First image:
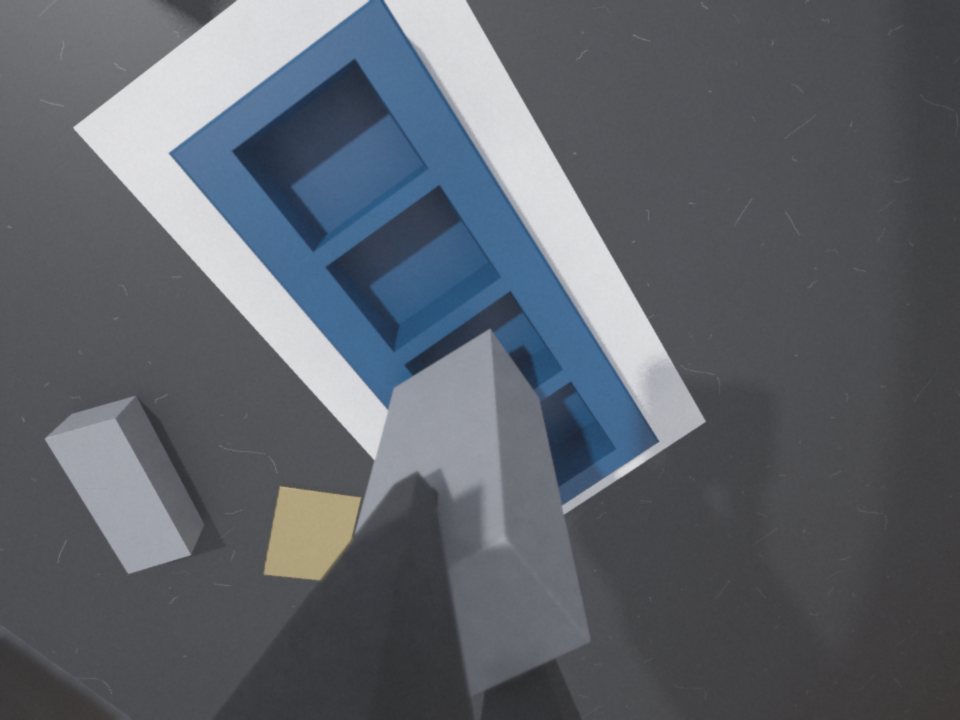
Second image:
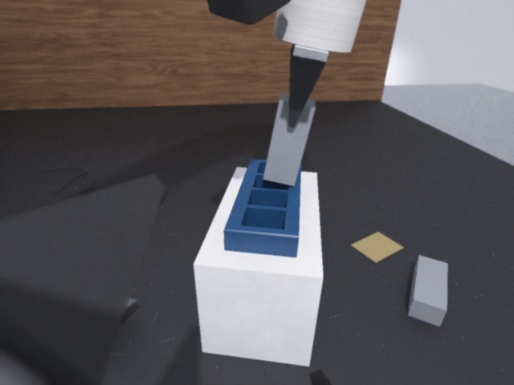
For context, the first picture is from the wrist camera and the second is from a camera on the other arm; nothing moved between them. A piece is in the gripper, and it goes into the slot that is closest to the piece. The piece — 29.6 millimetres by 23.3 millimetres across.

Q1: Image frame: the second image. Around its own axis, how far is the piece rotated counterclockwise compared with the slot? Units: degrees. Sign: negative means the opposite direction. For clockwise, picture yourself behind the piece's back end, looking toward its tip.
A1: 0
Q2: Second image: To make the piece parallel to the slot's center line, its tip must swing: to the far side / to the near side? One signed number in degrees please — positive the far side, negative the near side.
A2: -3
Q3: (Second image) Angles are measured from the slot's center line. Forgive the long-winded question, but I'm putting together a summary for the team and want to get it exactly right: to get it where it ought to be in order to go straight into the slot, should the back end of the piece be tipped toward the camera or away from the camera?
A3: Away
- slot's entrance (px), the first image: (485, 367)
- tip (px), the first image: (466, 392)
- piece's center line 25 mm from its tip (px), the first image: (465, 445)
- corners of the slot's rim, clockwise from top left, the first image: (403, 364), (510, 290), (563, 369), (462, 437)
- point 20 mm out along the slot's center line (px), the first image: (499, 398)
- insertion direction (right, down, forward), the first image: [-0.16, -0.36, 0.92]
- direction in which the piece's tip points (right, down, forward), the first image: [-0.01, -0.41, 0.91]
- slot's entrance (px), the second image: (271, 182)
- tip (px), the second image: (279, 176)
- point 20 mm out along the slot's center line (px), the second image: (272, 163)
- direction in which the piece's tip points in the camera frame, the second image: [-0.17, 0.83, 0.53]
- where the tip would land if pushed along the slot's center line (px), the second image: (279, 182)
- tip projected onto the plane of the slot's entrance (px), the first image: (463, 383)
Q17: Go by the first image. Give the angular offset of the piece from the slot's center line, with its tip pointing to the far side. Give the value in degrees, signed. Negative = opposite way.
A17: 0
